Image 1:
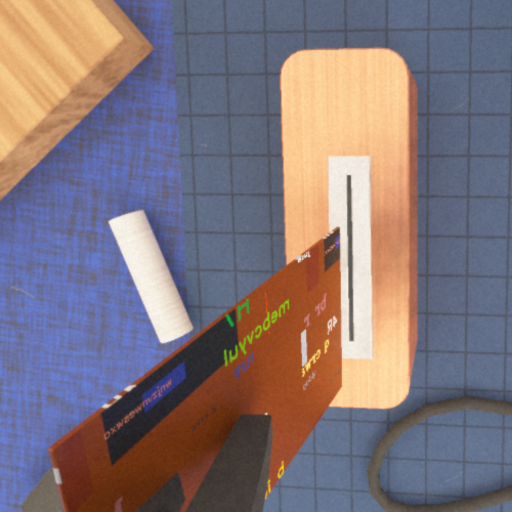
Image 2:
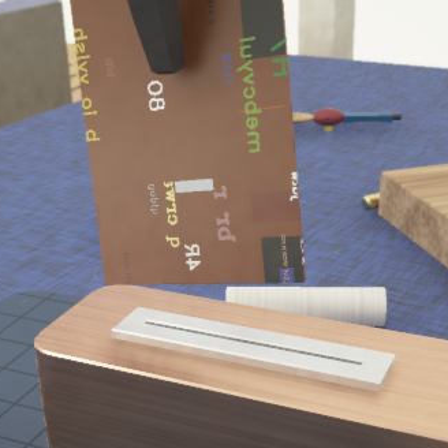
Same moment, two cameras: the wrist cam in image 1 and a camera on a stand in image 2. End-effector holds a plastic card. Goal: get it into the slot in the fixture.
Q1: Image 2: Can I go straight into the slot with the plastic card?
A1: Not yet. Tilt the plastic card's rear end 4.2° to the right and 16.2° toward the viewer, pivoting on its tip. Turn it 4.1° anticlockwise, as seen from its rear end. Shift the plastic card 11.2 mm to the right and 5.8 mm toward the viewer. Then push it straight in.

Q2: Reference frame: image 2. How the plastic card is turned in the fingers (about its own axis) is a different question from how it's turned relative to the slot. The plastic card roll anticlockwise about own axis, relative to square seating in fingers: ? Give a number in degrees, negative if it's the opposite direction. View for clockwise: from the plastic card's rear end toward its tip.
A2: -1.9

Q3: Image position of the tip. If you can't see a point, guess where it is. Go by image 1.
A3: [340, 310]

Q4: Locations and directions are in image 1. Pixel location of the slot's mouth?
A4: [349, 260]

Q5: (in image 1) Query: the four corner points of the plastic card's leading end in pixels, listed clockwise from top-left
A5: [337, 230], [340, 231], [342, 382], [339, 381]

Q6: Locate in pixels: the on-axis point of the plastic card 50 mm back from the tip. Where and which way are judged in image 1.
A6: [238, 425]

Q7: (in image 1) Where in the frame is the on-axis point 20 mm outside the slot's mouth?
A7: [335, 276]

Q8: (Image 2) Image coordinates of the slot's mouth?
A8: [248, 340]

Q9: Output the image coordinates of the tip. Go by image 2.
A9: [199, 283]

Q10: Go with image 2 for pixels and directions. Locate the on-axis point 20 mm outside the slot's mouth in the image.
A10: [247, 262]

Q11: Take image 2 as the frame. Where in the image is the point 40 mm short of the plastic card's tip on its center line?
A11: [181, 108]

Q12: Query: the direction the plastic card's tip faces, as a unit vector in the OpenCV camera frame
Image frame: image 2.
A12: [0.10, 0.97, 0.20]

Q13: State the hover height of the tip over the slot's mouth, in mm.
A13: 12.3 mm

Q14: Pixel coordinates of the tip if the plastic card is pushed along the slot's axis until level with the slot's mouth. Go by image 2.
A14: [200, 330]

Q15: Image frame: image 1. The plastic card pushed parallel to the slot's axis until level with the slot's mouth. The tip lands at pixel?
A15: [348, 298]

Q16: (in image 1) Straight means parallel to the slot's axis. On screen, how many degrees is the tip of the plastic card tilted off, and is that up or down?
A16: 10.5°, up

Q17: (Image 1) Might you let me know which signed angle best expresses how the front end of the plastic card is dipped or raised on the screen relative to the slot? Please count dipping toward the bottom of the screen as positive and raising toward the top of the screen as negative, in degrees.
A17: -10.5°

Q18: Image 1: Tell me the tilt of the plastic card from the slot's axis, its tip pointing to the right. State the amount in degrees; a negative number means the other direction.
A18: +12.9

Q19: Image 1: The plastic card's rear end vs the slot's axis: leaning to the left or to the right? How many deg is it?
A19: Left, 12.9°
